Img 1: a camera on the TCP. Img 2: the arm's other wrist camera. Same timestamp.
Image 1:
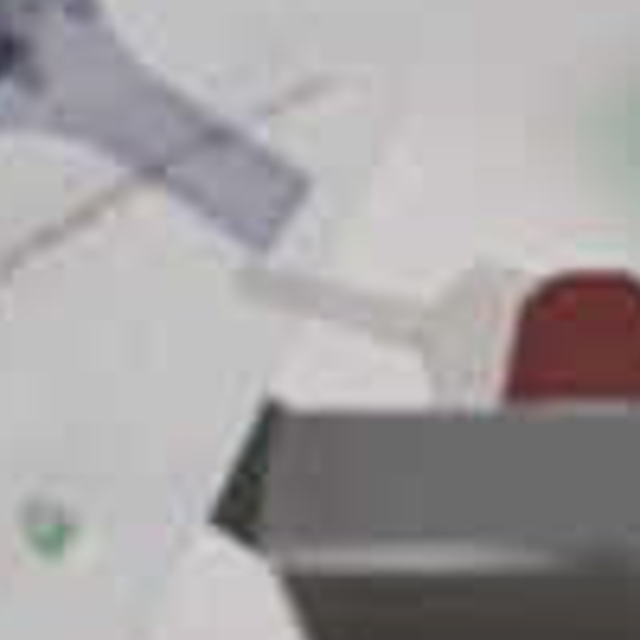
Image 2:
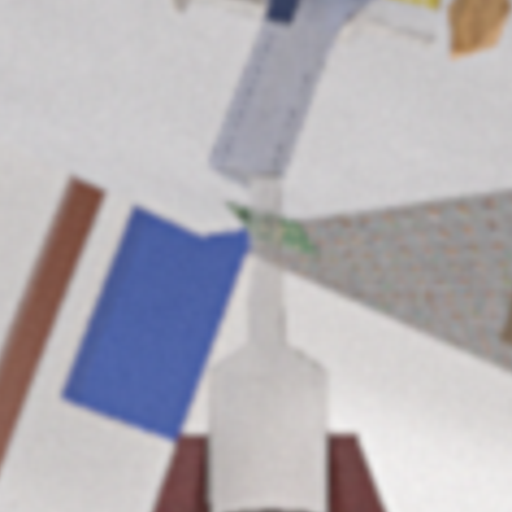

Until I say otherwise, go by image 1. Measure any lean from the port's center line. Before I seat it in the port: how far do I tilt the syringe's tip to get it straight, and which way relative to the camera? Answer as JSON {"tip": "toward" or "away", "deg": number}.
{"tip": "toward", "deg": 14}

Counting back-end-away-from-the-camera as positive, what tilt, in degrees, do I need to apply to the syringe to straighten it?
14 degrees

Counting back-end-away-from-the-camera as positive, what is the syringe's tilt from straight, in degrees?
-14 degrees

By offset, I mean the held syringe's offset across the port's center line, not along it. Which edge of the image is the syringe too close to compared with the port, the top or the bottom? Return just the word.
bottom

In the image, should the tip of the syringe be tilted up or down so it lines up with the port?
up

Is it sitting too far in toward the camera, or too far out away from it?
Too far in toward the camera
